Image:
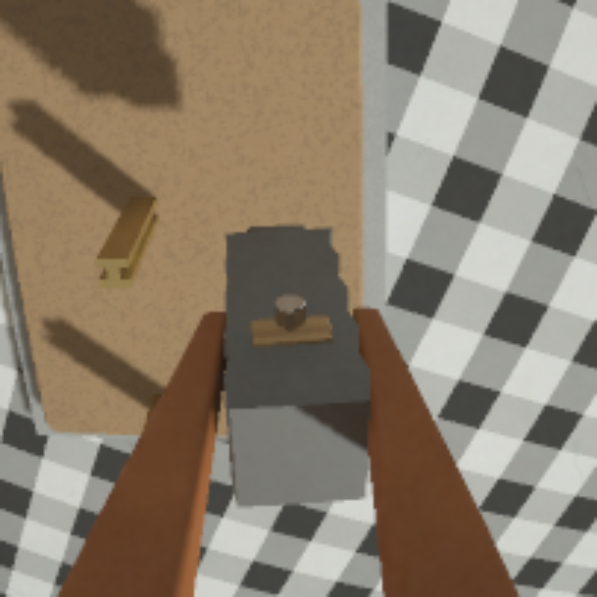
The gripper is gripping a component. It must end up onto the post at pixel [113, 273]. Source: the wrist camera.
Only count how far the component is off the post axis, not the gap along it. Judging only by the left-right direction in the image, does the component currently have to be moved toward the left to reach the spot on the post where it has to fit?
Yes

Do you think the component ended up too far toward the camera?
Yes

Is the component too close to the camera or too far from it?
Too close

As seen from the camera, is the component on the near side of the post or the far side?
near

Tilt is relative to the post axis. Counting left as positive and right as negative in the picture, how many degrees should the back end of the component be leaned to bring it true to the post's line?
5°

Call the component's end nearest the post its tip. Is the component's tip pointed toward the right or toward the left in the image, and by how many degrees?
Toward the left, 5°

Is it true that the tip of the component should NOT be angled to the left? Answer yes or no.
yes
